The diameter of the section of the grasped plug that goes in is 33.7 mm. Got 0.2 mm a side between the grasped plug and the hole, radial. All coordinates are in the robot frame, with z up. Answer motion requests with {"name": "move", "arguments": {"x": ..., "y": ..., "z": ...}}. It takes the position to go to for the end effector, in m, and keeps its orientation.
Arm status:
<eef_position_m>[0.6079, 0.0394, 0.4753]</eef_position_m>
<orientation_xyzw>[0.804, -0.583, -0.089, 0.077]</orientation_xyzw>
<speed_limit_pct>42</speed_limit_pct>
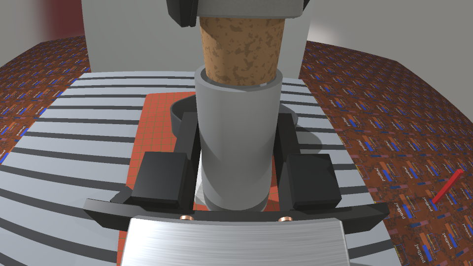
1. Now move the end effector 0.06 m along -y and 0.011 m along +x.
{"name": "move", "arguments": {"x": 0.6189, "y": -0.0206, "z": 0.4753}}
